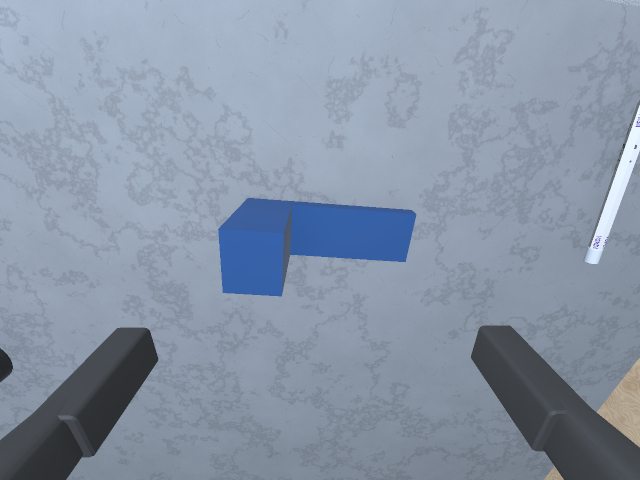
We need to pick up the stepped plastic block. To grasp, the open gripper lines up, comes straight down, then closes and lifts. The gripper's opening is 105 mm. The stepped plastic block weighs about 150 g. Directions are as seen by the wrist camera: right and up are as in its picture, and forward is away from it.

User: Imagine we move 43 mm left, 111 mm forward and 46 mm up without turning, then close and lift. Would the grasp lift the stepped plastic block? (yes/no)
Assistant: yes

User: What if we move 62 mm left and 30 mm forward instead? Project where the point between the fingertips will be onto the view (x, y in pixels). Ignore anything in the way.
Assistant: (176, 317)
